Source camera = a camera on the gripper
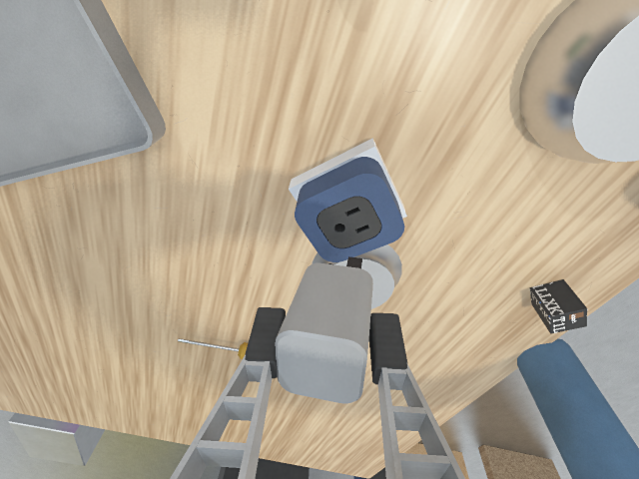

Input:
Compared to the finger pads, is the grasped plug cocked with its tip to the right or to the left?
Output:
right
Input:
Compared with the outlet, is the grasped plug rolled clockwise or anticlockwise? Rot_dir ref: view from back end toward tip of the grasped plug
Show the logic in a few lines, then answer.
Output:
Across its tip, its midline runs from [325, 266] to [361, 271]
Matched to the outlet, that would run from [327, 274] to [359, 263]
So it's rolled about 30° clockwise
Final answer: clockwise
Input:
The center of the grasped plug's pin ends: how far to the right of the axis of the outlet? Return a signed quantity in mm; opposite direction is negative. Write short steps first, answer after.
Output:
Tip at [343, 268], outlet at [349, 224]
Gap along the axis ≈ 36.8 mm
Pushed straight in, it lands at [342, 224]
Its miss has a component of 6.5 px to the left
Scale that way ≈ 1.81 px/mm
Offset = 6.5 / 1.81 = 3.6 mm
Final answer: -3.6
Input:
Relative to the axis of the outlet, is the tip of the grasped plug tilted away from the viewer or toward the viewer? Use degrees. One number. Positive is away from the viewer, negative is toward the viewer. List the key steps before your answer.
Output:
Tip at [343, 268]
50 mm back along its center line: [323, 351]
If it were straight, that would be at [344, 369]
The difference has a component of 14.9 px toward the viewer
At about 1.75 px/mm, that's 14.9 / 1.75 = 8.5 mm
Its back end leans asin(8.5 / 50) = 10° that way, so its tip points away from the viewer
Final answer: 10
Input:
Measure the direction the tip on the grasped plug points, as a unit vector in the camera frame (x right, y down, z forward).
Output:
[0.19, -0.45, 0.87]
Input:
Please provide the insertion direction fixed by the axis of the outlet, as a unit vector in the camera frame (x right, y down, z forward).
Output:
[0.05, -0.60, 0.80]
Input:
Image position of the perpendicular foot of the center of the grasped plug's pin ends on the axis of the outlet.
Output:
[351, 268]
